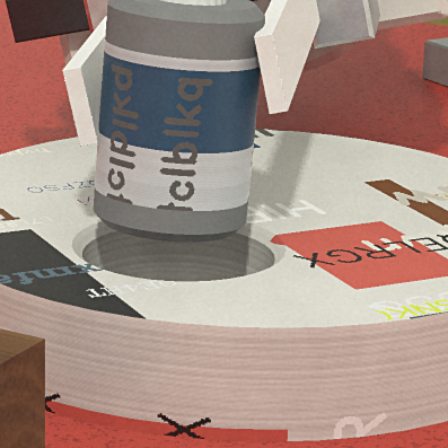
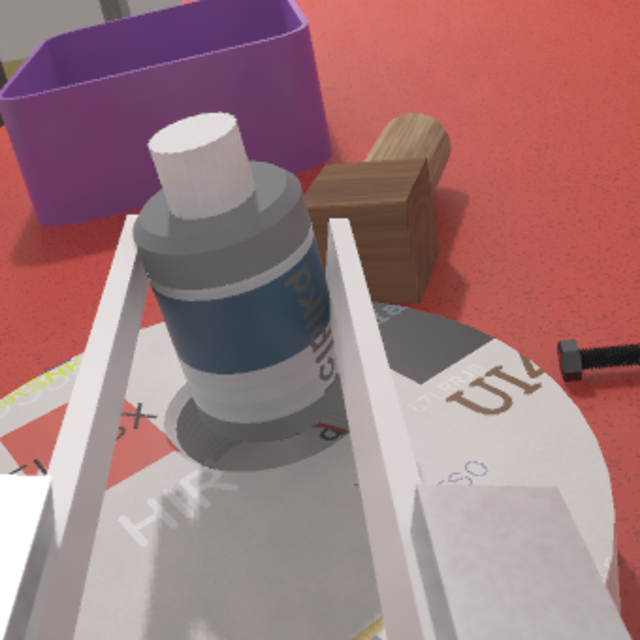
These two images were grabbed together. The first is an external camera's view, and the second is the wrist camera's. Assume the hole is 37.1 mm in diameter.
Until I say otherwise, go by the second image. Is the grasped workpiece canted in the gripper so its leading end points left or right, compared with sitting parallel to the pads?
right
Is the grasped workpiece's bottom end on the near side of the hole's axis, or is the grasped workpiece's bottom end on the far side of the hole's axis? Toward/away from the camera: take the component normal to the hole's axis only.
near side
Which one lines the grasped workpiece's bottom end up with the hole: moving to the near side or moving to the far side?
far side
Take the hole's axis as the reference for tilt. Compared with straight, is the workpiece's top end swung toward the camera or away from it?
The top end is swung toward the camera.
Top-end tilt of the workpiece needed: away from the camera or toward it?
The top end needs tilting 4° away from the camera.
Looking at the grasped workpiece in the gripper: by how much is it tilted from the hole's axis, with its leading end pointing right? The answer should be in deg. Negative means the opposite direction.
3
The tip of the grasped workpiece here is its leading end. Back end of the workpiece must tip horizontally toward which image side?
Right
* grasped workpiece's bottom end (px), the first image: (169, 224)
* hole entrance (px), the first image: (179, 245)
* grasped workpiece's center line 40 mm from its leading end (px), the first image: (186, 17)
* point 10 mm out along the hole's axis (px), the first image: (180, 195)
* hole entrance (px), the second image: (265, 401)
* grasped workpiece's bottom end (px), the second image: (275, 395)
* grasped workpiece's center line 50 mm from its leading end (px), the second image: (201, 162)
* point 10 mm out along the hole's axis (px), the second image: (255, 358)
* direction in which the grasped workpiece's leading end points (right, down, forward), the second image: [0.27, 0.84, 0.46]
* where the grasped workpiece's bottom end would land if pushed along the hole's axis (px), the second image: (278, 408)
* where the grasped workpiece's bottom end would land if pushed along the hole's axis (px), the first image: (168, 239)
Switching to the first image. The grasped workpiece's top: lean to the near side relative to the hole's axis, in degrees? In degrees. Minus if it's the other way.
-4
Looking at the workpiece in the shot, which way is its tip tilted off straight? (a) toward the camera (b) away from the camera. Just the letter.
a
